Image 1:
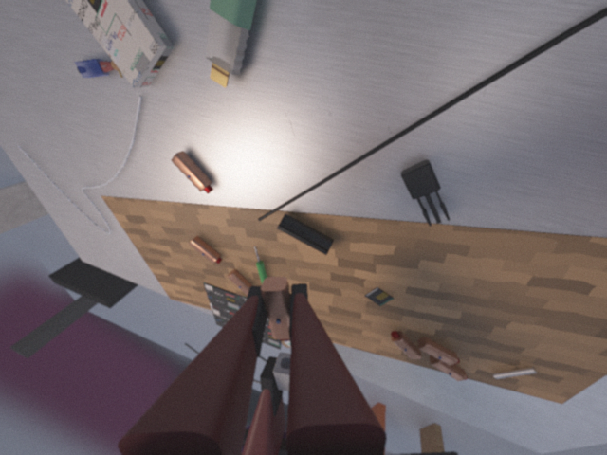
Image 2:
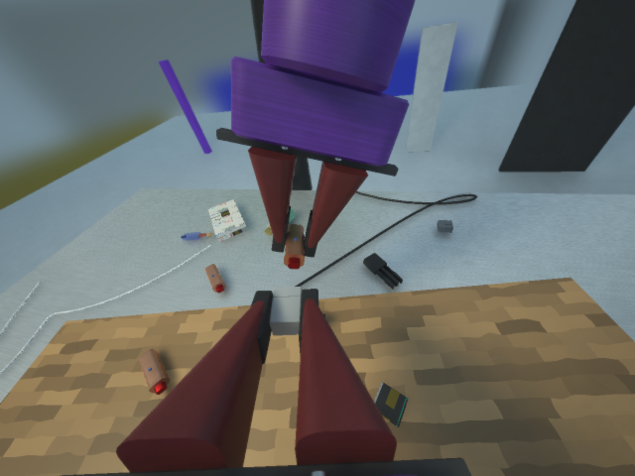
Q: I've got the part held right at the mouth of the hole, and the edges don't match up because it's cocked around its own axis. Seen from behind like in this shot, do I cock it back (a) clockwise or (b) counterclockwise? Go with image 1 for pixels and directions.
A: a
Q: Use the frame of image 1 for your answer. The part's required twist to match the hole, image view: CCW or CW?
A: CW
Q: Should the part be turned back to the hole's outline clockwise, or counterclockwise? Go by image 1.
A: clockwise
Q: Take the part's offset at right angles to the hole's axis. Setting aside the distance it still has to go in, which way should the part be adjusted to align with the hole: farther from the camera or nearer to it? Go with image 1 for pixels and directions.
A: Nearer
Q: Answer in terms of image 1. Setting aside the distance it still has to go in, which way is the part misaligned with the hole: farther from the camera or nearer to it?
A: Farther
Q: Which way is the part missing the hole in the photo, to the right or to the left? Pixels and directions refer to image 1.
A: It's missing it to the right.
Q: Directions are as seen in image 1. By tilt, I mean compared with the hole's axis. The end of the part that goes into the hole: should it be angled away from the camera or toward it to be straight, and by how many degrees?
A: Away from the camera, 2°
